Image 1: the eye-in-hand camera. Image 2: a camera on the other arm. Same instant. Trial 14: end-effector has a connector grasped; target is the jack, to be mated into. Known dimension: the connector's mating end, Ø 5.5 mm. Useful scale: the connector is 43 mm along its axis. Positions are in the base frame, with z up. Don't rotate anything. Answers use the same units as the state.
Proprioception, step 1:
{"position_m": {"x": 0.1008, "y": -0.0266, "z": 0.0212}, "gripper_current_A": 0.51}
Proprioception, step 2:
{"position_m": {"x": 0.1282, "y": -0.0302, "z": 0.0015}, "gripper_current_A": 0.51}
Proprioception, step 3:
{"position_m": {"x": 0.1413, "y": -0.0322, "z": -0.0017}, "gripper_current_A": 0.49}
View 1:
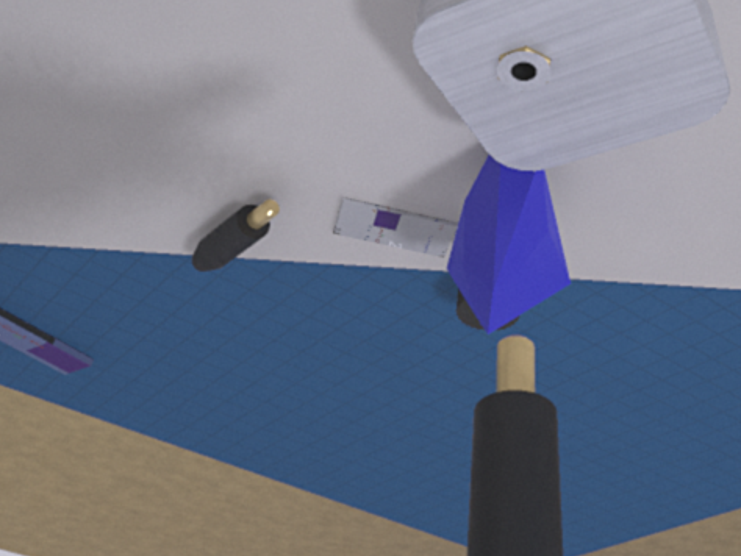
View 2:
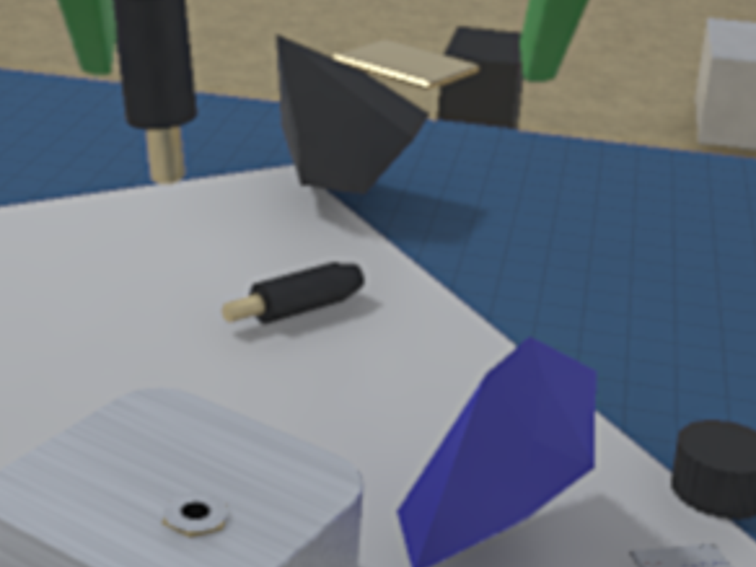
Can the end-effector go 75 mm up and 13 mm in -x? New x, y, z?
{"x": 0.1283, "y": -0.0322, "z": 0.0733}
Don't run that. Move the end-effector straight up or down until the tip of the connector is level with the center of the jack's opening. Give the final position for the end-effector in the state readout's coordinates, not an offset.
{"x": 0.1413, "y": -0.0322, "z": -0.0669}
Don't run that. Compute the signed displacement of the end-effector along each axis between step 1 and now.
{"x": 0.0405, "y": -0.0056, "z": -0.0229}
